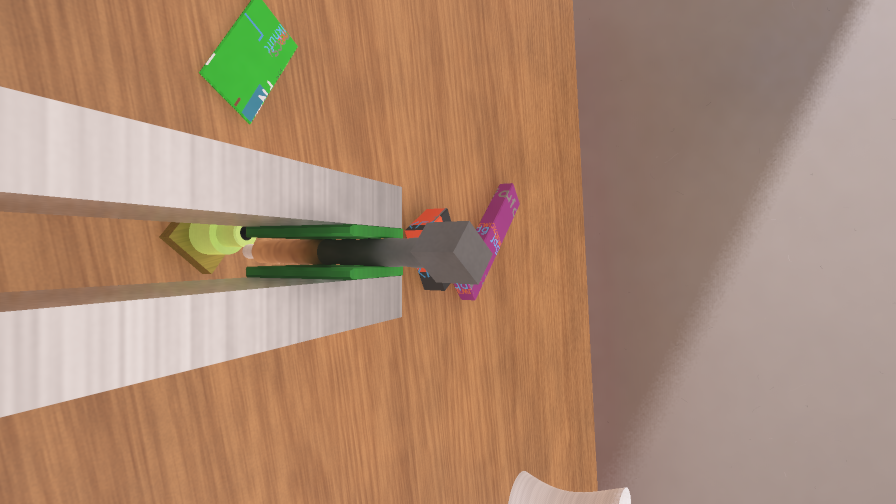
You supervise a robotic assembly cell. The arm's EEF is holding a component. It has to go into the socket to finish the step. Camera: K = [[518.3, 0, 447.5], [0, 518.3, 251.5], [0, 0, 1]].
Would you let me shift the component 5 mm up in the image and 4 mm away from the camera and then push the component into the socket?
No. Tilt the component's back end 9.5° away from the camera, pivoting on its tip. Then make that move, and guide it straight in.
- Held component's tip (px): (248, 251)
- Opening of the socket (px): (246, 232)
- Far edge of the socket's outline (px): (253, 232)
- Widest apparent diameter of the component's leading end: 14 px
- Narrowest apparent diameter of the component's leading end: 13 px
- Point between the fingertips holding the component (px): (354, 252)
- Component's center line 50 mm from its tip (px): (384, 252)
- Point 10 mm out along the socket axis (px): (272, 232)
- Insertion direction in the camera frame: [-0.86, 0.00, 0.50]
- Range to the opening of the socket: 14.8 cm
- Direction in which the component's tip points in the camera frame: [-0.77, -0.01, 0.64]
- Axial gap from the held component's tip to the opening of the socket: 5 mm
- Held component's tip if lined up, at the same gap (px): (260, 232)
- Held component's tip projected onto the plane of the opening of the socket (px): (234, 251)
